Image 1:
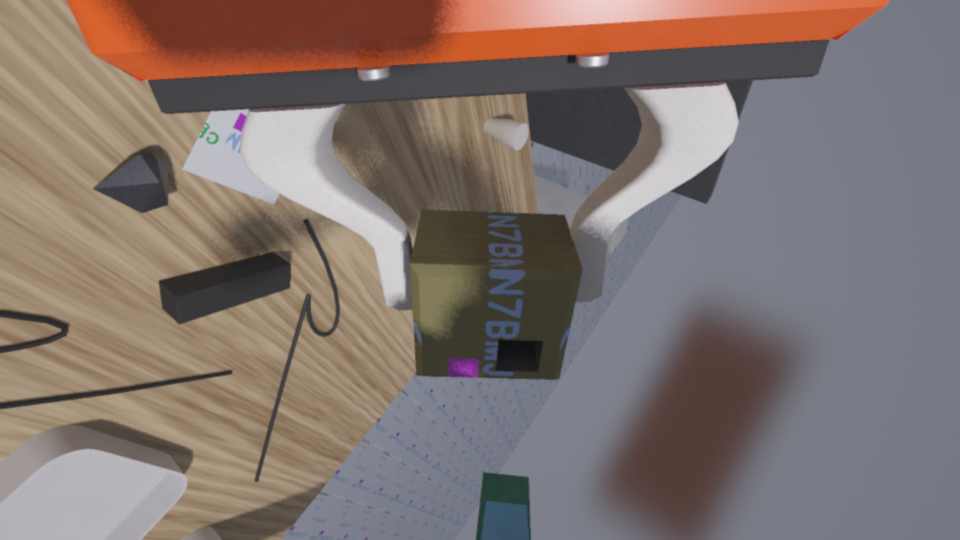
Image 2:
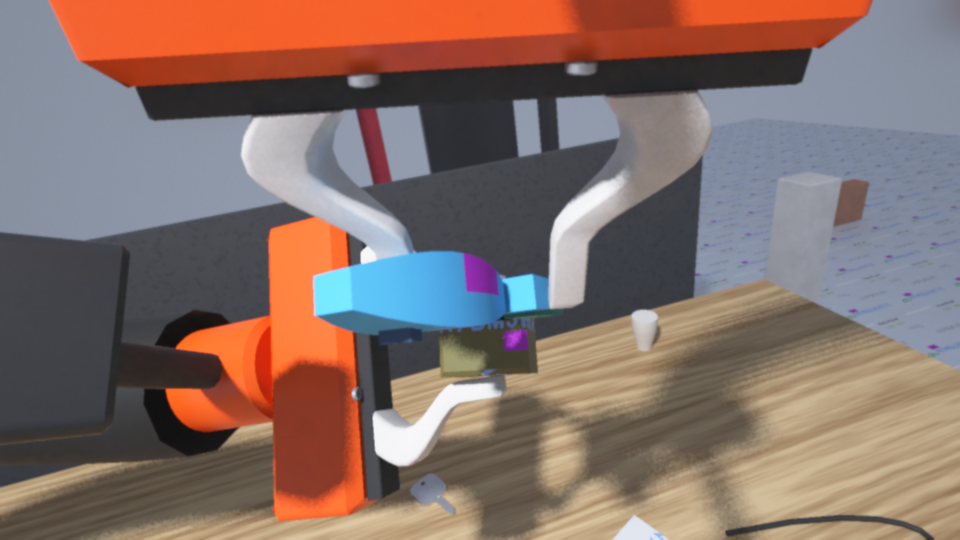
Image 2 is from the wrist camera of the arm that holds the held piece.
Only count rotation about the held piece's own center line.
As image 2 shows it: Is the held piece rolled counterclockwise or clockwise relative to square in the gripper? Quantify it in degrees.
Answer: Counterclockwise, 3 degrees

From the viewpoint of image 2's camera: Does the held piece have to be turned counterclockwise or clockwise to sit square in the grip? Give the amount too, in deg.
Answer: Clockwise, 3 degrees

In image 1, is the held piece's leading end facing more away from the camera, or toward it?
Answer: Away

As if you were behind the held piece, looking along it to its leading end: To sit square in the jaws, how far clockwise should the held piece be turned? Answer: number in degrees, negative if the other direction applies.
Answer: 3
